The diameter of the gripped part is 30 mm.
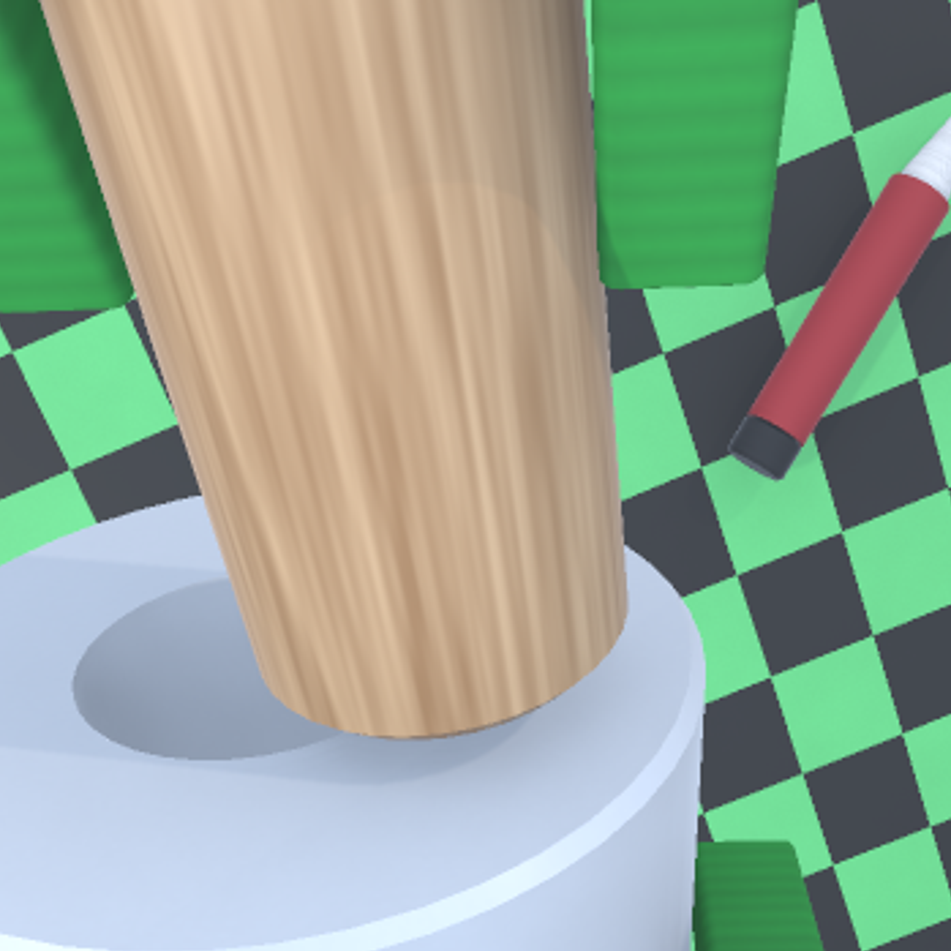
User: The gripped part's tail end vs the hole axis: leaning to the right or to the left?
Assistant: Left
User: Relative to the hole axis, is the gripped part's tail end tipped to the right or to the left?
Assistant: Left
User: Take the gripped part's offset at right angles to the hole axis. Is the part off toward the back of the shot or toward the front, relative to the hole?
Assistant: Toward the front
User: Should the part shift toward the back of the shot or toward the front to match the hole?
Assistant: Toward the back
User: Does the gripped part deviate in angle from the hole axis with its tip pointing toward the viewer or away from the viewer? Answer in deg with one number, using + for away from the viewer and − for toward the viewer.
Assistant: 3
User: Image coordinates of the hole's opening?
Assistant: (255, 652)
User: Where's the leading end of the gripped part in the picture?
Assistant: (444, 637)
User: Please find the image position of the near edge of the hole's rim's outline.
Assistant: (260, 756)
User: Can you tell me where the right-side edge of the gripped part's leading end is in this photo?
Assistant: (599, 603)
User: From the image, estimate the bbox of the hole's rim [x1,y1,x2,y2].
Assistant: [73, 567, 432, 760]
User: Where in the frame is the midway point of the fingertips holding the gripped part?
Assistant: (367, 252)
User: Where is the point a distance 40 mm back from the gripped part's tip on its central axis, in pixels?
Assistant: (334, 78)
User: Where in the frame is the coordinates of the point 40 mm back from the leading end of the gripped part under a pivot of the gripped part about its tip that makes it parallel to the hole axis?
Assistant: (387, 65)
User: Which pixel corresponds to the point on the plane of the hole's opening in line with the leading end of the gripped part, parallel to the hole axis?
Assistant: (449, 683)
